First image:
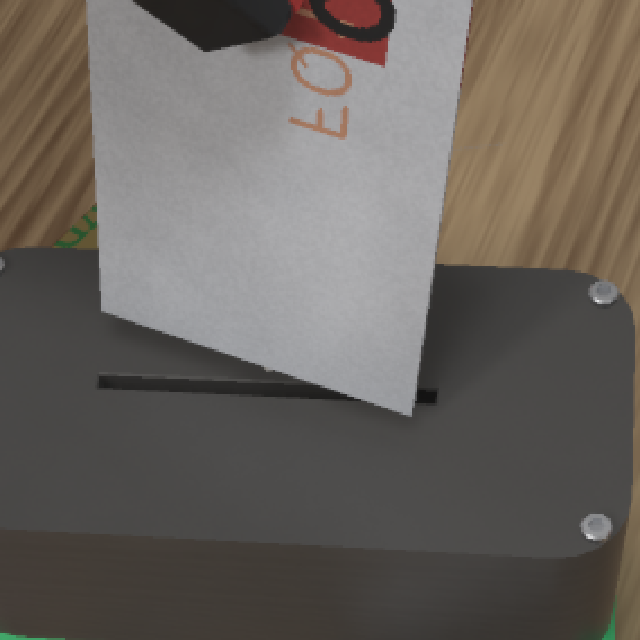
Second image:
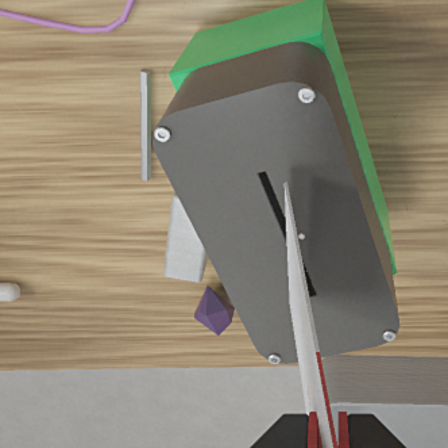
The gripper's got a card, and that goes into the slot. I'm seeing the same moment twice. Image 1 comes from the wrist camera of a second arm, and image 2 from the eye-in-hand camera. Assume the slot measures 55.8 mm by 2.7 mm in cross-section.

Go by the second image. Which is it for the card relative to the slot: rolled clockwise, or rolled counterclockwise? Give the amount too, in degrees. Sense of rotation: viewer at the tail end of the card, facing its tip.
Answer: clockwise, 16°

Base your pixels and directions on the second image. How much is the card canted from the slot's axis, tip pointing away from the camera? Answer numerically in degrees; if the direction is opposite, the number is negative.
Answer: -2

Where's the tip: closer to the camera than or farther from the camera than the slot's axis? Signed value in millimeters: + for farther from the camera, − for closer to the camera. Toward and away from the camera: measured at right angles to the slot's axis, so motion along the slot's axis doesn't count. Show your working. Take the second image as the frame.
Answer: The second image: tip at (288, 247), slot at (289, 238)
The first image: tip at (255, 362), slot at (266, 388)
Let g be the gap along the axis, d the offset away from the second image's camera, and s the offset to the right in the second image
s ≈ 0.0 mm
In the second image it looks 2.7 mm out along the axis: 0.64 g + 0.77 d = 2.7
In the first image it looks 4.3 mm out along the axis: 0.61 g - 0.47 d + 0.64 s = 4.3
Solving: g = 5.9 mm, d = -1.4 mm
=> -1.4

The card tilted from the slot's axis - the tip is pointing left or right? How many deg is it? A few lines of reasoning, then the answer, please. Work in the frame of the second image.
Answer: Tip at (288, 247)
50 mm back along its center line: (311, 383)
If it were straight, that would be at (275, 378)
The difference has a component of 36.4 px right
At about 3.93 px/mm, that's 36.4 / 3.93 = 9.3 mm
Its tail end leans asin(9.3 / 50) = 11° that way, so its tip points left
=> left, 11°
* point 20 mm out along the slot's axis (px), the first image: (254, 309)
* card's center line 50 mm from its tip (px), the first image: (267, 97)
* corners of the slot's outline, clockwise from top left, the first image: (99, 373), (437, 389), (436, 403), (96, 386)
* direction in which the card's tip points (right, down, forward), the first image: [-0.09, 0.59, 0.81]
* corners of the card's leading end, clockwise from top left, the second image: (284, 185), (287, 185), (292, 300), (289, 300)
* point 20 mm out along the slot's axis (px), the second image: (285, 280)
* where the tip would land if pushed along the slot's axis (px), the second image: (289, 235)
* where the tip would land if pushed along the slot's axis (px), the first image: (259, 385)

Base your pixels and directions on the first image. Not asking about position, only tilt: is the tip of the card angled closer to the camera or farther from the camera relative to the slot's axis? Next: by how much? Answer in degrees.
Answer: closer, 7°

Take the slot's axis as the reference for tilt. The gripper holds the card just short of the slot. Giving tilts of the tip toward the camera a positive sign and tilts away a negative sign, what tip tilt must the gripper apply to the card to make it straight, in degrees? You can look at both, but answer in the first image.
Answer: -7°

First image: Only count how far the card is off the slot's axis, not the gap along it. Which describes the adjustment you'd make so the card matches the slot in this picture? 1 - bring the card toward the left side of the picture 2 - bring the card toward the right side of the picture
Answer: 2

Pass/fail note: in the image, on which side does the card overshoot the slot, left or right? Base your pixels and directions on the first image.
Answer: Left
